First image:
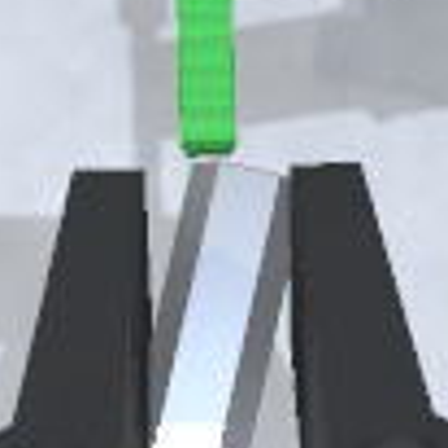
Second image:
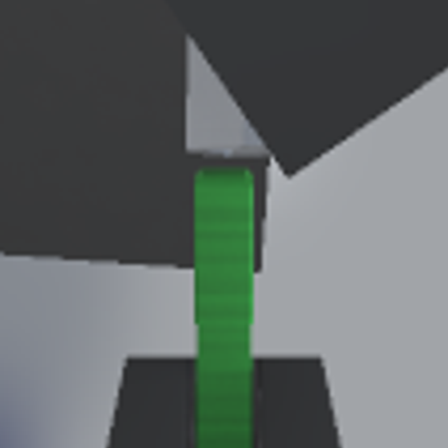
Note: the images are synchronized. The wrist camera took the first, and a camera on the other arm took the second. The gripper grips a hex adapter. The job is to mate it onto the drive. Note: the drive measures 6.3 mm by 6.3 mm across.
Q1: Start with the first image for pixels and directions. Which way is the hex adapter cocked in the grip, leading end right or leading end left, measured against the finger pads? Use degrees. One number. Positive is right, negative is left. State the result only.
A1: +14
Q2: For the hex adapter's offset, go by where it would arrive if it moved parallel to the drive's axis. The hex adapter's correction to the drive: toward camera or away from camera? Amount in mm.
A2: Away from camera, 1.9 mm.
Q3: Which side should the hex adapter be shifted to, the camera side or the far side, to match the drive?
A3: The far side, 1.9 mm.
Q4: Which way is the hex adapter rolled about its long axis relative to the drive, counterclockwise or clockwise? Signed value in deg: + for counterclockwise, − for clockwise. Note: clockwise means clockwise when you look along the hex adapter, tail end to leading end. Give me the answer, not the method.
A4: -30
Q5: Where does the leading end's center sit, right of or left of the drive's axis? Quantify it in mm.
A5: 4.7 mm right
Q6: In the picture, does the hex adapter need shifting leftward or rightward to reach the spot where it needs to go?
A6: It needs shifting leftward.
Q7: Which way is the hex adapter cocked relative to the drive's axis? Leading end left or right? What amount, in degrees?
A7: 14 degrees right
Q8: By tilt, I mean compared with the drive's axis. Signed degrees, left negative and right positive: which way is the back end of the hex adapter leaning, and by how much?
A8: -14°
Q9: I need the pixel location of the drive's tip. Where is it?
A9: (208, 153)
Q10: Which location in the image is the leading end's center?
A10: (250, 175)
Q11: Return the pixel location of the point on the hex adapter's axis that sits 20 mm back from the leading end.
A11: (210, 348)
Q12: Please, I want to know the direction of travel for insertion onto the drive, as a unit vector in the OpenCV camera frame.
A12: [-0.03, -1.00, 0.09]
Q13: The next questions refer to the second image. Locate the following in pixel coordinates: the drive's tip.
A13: (223, 171)
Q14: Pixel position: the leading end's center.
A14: (242, 152)
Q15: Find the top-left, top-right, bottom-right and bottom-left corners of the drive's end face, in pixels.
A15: (200, 167), (247, 167), (248, 176), (199, 176)
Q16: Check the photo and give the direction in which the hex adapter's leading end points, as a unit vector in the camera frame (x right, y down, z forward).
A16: [-0.01, 0.99, 0.13]
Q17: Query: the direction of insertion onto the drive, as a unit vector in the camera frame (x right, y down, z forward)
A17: [0.00, 0.93, 0.37]
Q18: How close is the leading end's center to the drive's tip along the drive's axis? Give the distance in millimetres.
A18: 2.9 mm
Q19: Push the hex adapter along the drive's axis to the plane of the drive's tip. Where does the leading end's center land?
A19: (242, 180)
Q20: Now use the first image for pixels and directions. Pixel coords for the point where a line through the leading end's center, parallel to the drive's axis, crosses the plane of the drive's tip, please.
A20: (249, 149)
